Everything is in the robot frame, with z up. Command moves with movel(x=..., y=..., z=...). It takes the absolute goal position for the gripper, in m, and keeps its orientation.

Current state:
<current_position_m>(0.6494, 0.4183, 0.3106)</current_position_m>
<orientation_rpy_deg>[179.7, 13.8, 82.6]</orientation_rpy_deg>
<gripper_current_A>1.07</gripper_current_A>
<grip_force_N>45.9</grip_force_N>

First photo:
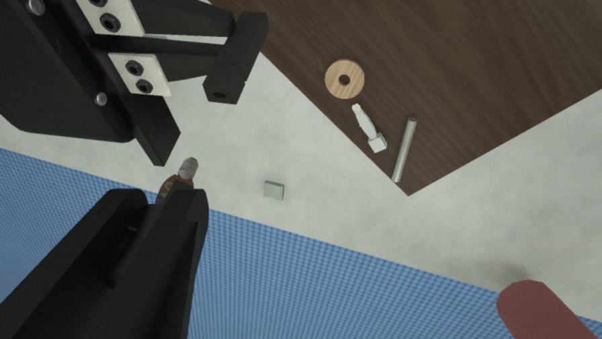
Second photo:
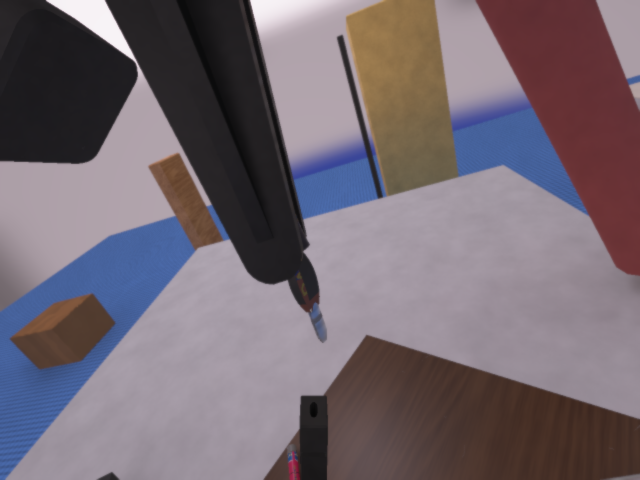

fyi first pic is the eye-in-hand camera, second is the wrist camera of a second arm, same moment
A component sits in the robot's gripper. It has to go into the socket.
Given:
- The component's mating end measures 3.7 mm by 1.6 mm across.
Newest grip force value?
45.9 N

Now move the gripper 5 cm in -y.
movel(x=0.6494, y=0.3683, z=0.3106)
